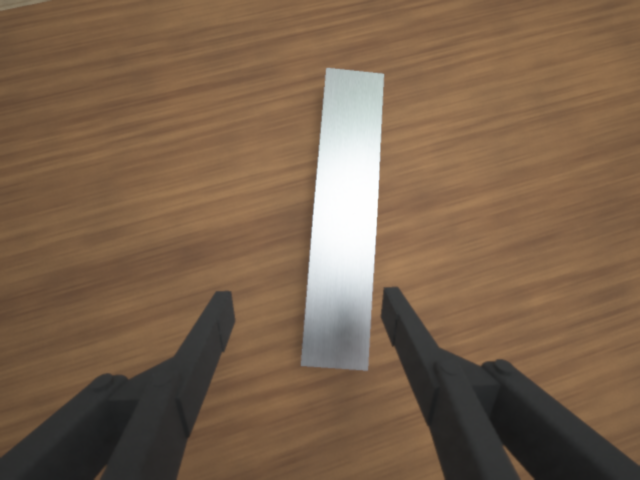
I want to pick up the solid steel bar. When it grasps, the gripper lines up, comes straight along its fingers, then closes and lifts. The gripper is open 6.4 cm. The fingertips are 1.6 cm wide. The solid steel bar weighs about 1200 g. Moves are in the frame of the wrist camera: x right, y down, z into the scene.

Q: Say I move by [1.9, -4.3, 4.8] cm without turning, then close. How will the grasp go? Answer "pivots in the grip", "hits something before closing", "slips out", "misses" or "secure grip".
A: misses

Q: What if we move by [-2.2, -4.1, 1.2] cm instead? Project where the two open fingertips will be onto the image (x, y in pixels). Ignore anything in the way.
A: [196, 213] and [331, 212]

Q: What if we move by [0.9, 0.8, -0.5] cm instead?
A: [252, 328] and [407, 323]
